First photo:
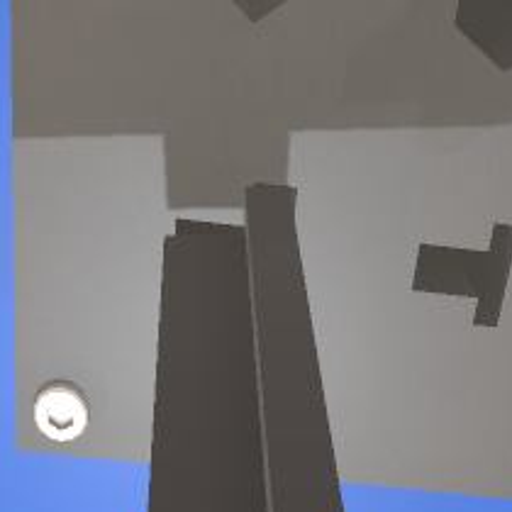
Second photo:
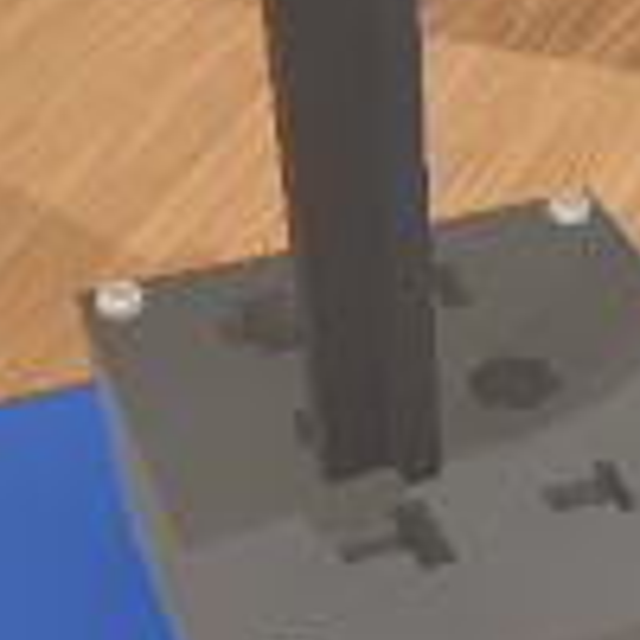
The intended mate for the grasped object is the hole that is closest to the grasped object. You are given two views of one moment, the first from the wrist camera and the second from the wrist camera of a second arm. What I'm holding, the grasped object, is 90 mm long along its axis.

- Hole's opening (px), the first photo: [232, 245]
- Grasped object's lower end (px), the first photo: [226, 254]
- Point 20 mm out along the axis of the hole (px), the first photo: [237, 298]
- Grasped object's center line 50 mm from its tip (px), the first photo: [237, 485]
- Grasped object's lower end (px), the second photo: [370, 460]
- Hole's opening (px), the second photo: [391, 542]
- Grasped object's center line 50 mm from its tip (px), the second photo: [337, 72]
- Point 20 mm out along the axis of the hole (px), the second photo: [377, 408]
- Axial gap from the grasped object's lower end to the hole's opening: 11 mm
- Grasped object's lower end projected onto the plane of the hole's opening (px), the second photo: [378, 535]
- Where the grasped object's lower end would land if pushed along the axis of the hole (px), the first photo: [224, 226]

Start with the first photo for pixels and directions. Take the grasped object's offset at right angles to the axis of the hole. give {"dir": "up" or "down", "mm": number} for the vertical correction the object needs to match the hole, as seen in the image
{"dir": "down", "mm": 2}

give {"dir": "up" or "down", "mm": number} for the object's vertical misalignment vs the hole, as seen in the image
{"dir": "up", "mm": 2}

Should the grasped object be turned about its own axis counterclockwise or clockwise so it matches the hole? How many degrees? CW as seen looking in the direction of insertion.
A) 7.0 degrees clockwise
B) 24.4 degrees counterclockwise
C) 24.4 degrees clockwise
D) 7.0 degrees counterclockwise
A

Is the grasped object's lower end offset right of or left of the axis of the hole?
Left

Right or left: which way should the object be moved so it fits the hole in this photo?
right

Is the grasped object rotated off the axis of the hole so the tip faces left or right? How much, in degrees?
Right, 0.3 degrees

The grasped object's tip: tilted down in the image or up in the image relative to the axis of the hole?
Up

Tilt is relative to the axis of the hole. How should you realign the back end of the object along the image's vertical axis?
Tilt it up
